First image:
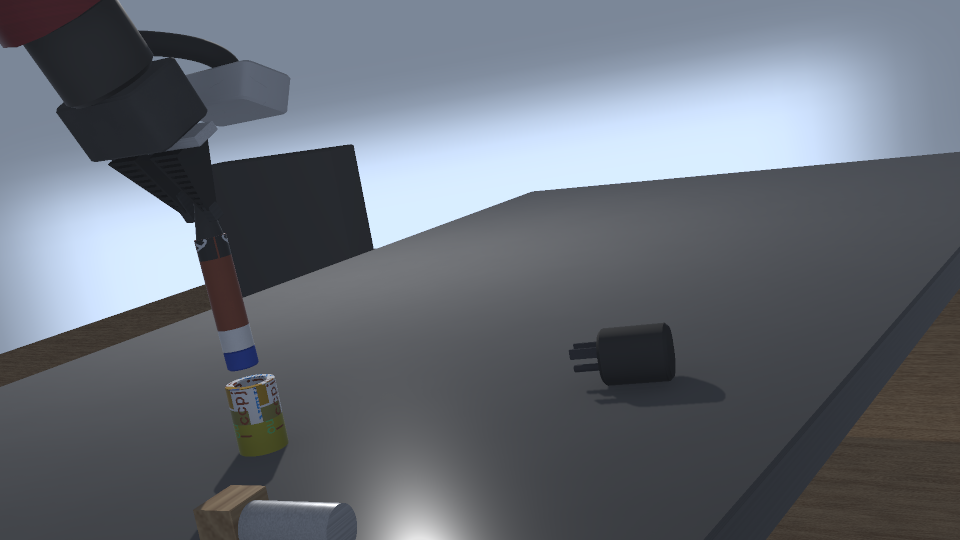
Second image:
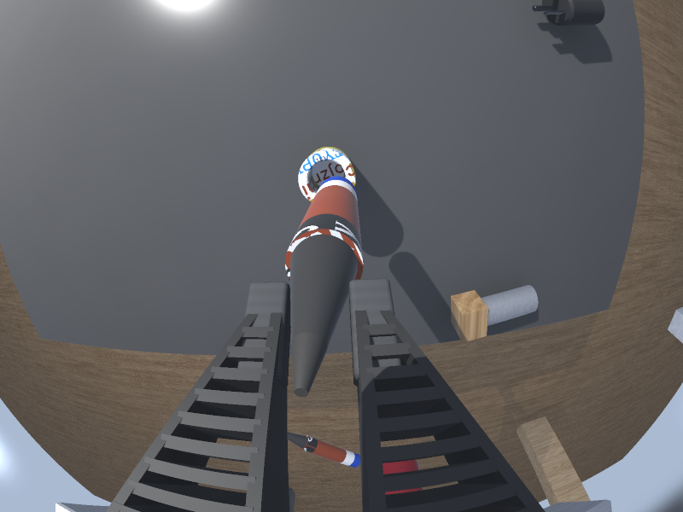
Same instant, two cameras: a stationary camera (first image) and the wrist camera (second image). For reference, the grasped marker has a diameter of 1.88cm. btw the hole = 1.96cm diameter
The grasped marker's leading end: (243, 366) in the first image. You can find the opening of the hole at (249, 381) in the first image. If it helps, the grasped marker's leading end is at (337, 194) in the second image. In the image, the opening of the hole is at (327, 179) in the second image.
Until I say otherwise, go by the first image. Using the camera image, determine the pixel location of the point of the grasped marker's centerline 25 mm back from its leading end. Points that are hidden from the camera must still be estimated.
(233, 326)
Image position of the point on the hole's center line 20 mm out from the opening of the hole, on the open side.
(242, 349)
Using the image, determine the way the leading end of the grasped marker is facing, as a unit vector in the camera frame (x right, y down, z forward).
[0.21, 0.97, 0.15]
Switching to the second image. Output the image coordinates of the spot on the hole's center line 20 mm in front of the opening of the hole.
(326, 186)
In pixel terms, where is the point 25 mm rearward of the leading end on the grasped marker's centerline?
(334, 207)
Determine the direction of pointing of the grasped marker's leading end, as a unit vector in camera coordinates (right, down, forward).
[0.03, -0.40, 0.92]
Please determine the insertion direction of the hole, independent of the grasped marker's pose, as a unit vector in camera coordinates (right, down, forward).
[-0.02, -0.40, 0.92]
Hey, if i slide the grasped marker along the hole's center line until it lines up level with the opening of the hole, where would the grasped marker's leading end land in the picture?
(337, 190)
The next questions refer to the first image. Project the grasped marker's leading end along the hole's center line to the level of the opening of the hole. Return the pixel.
(247, 385)
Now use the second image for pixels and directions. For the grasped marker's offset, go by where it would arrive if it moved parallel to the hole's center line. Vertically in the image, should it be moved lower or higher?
Higher
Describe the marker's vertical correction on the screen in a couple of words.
Move it up
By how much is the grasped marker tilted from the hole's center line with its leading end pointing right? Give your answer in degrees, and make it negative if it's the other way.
+3
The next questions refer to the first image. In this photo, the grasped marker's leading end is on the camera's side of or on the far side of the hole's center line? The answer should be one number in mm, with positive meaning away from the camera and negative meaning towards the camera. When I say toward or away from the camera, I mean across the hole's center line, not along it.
-7.7
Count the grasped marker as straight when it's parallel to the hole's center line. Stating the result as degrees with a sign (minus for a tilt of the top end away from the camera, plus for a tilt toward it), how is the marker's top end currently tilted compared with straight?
-2°
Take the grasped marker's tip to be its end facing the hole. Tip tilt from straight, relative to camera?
2° toward the camera.
